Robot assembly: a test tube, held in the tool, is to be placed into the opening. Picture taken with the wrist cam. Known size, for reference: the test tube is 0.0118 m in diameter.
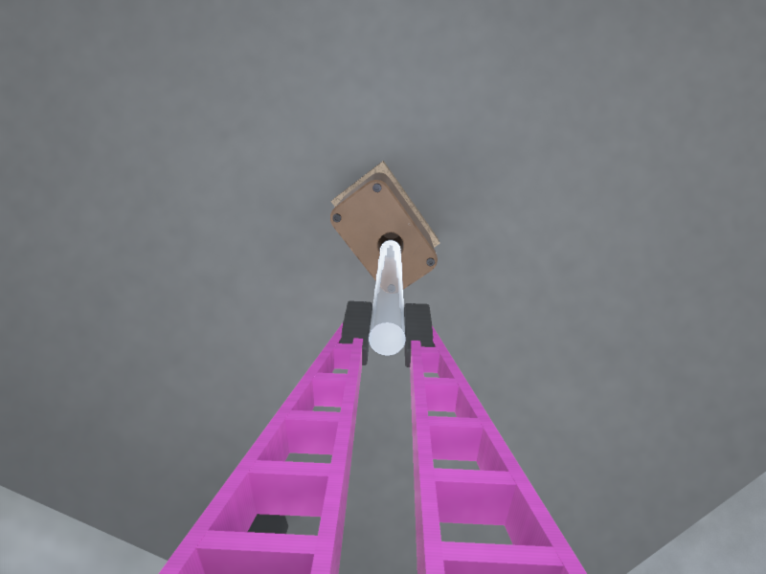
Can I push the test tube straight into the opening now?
Yes. It's lined up and straight, so guide it straight in.
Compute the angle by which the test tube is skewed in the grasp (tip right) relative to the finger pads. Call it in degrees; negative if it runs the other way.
0
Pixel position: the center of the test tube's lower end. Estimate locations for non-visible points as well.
(390, 250)
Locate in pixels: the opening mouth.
(390, 245)
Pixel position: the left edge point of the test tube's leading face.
(381, 250)
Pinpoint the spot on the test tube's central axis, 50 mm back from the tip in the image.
(389, 279)
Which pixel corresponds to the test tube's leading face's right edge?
(399, 250)
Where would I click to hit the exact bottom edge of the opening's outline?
(390, 257)
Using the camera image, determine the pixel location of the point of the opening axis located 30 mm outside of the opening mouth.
(390, 259)
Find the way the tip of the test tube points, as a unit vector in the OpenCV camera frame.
[0.03, -0.35, 0.94]
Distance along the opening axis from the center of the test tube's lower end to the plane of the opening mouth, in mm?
Unclear from nearly end-on: about 0 to 18 mm. A look from the side would help.
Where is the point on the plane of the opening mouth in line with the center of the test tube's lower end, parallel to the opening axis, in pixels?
(390, 245)
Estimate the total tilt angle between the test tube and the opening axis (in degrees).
0 deg
